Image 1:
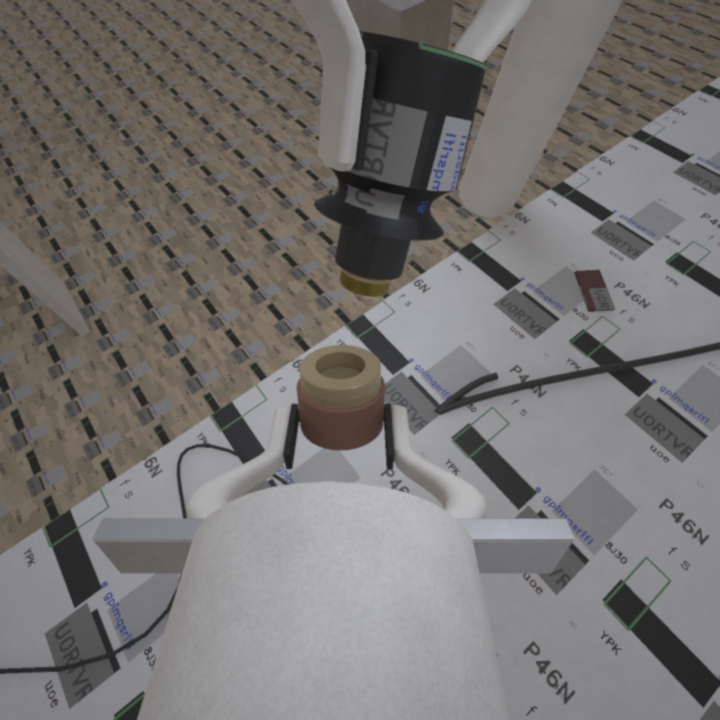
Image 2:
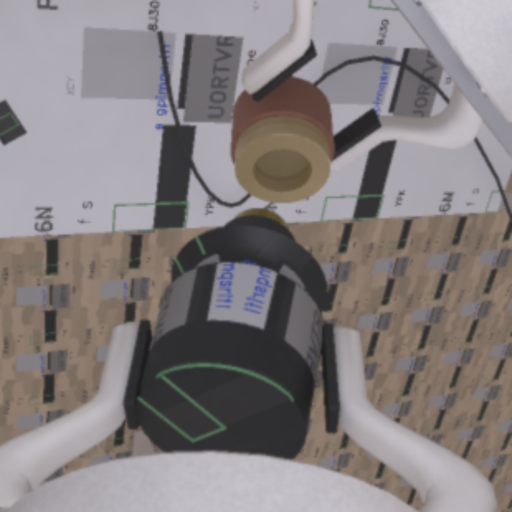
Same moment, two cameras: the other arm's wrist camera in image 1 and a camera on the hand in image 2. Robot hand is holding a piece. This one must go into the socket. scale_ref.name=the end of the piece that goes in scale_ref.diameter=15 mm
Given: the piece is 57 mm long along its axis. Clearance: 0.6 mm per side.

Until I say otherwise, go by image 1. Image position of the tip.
(364, 285)
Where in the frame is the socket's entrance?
(340, 364)
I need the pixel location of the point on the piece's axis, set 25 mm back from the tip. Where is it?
(383, 197)
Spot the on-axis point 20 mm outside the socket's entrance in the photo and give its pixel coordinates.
(338, 308)
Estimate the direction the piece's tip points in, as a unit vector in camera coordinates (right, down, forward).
[-0.20, 0.82, 0.54]
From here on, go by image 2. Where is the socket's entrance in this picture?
(282, 171)
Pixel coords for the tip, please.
(260, 231)
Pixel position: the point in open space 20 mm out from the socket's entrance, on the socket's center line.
(282, 225)
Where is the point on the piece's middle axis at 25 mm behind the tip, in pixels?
(245, 303)
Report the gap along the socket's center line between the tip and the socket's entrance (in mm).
26.7
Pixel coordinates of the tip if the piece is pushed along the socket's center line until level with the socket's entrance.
(261, 157)
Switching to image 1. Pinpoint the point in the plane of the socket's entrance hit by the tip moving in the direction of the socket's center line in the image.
(363, 362)
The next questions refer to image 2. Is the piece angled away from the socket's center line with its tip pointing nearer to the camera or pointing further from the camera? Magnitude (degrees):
9.5 deg further
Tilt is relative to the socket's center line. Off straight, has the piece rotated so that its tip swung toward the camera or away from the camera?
Away from the camera
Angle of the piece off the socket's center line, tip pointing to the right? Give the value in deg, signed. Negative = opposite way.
6.4
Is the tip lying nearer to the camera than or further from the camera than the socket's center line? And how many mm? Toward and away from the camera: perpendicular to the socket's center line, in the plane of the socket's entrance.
5.1 mm nearer
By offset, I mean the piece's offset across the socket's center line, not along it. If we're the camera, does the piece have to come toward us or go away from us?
away from us
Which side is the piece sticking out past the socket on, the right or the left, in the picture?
left
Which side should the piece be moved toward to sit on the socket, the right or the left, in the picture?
right
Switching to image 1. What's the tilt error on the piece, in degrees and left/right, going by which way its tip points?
11.4° left
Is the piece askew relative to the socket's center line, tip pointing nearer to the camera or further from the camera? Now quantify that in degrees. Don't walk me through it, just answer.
1.3 deg further
